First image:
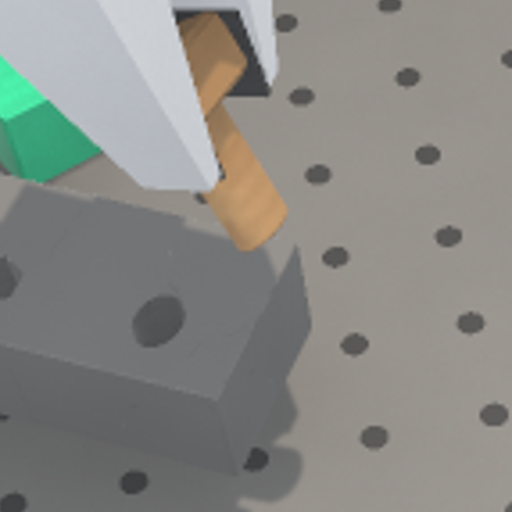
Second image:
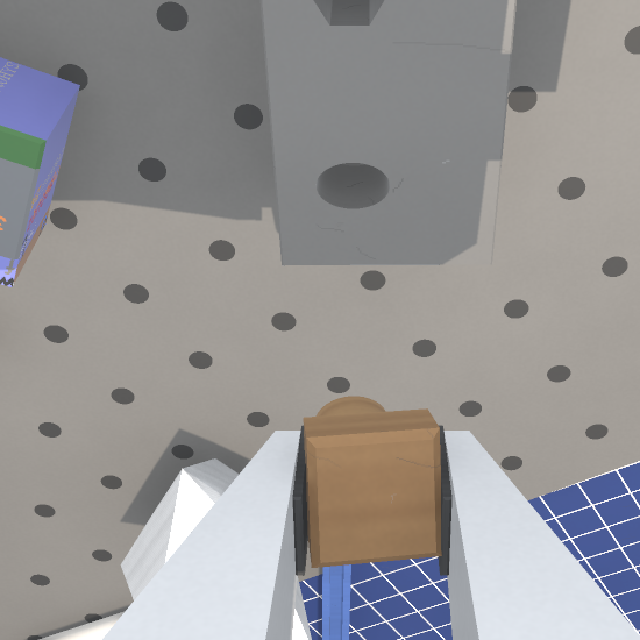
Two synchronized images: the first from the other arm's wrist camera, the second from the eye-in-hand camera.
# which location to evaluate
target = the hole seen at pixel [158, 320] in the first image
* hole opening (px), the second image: (352, 186)
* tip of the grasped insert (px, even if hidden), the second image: (351, 422)
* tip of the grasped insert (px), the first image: (264, 230)

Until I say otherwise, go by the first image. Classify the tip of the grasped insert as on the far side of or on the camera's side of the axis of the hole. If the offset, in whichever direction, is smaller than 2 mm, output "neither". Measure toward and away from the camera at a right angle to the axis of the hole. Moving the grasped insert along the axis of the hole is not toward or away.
camera's side

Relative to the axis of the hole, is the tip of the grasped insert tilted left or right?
right
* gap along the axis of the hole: 27.5 mm
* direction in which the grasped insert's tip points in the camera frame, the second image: [-0.12, -0.08, 0.99]

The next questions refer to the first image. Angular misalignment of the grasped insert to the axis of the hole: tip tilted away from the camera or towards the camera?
towards
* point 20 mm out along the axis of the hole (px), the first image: (132, 232)
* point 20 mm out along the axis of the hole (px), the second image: (350, 263)

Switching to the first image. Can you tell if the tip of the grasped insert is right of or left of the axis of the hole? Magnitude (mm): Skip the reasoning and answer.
right, 19.9 mm

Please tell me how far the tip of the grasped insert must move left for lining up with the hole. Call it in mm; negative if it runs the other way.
19.9
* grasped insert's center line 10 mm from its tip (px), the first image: (227, 173)
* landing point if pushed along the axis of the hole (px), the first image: (288, 354)
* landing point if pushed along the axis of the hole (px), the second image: (354, 302)
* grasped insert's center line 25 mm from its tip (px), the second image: (371, 485)

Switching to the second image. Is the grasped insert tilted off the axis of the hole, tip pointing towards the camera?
no

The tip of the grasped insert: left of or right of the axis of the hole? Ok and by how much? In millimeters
right, 0.8 mm
